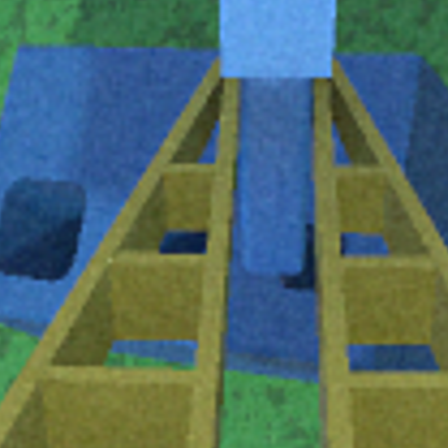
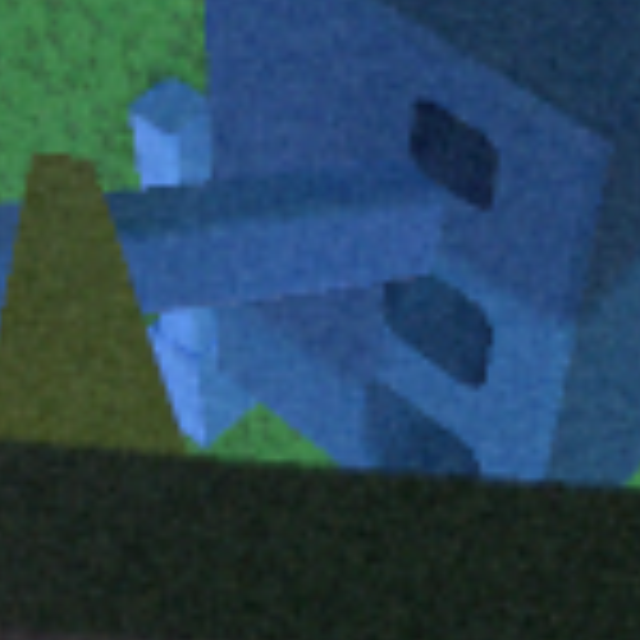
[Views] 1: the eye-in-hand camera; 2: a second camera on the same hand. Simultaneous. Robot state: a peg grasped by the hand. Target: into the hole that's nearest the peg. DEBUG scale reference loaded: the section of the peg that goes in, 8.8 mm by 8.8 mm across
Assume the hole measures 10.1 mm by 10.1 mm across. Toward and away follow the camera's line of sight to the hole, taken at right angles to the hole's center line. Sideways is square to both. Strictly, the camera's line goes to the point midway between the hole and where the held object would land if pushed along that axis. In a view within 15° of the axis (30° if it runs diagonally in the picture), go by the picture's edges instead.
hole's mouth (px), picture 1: (312, 258)
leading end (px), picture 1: (273, 247)
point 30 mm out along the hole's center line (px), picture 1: (227, 205)
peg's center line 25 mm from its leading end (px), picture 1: (275, 149)
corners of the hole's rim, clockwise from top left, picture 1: (287, 222), (349, 228), (338, 294), (275, 287)
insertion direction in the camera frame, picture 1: [0.40, 0.37, 0.84]
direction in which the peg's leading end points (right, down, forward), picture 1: [0.00, 0.64, 0.77]
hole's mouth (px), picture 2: (453, 154)
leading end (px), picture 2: (413, 216)
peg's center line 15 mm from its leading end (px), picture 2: (274, 234)
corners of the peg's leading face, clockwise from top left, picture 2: (395, 153), (449, 194), (431, 281), (379, 238)
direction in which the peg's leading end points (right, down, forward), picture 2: [0.91, -0.10, 0.40]
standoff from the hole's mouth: 5.5 mm
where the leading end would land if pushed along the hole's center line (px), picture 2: (450, 184)
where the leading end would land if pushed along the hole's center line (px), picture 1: (288, 256)
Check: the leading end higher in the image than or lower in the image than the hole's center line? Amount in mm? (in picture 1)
0.7 mm higher
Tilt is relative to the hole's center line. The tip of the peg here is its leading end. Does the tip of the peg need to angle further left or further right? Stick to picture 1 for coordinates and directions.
Further right
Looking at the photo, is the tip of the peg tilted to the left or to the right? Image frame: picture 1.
To the left.
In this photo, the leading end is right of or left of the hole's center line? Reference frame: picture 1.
left
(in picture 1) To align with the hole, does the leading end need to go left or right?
right
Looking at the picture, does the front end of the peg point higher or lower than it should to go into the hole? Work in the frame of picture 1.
lower
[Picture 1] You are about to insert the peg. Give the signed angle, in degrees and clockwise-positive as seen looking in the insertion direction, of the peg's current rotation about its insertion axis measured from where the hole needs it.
-14°
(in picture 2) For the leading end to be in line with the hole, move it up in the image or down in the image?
up
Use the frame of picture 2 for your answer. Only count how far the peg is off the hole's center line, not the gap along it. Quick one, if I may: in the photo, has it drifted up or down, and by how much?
Down, 1.9 mm
